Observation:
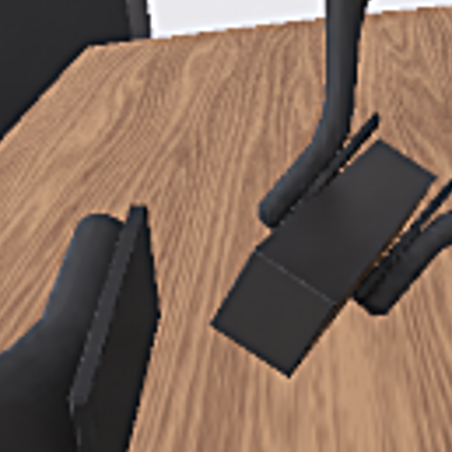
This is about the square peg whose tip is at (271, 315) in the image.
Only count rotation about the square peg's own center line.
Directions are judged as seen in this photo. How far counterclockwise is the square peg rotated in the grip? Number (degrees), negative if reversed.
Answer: 7
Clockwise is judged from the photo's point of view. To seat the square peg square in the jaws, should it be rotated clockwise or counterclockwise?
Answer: Clockwise
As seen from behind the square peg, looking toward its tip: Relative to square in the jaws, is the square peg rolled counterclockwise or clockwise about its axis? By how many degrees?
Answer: 7° clockwise
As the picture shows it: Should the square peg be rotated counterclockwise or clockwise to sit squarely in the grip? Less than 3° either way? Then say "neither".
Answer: Clockwise
